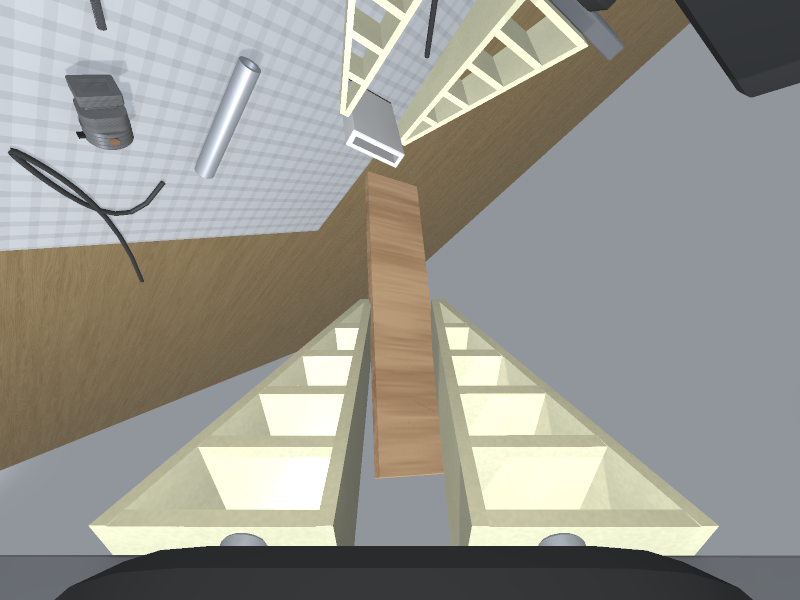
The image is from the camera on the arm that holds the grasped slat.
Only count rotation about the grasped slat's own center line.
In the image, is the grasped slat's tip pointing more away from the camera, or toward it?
away
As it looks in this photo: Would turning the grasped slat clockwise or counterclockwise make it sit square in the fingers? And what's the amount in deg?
counterclockwise, 27°
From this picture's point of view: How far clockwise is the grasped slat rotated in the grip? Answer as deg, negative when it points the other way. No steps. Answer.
27
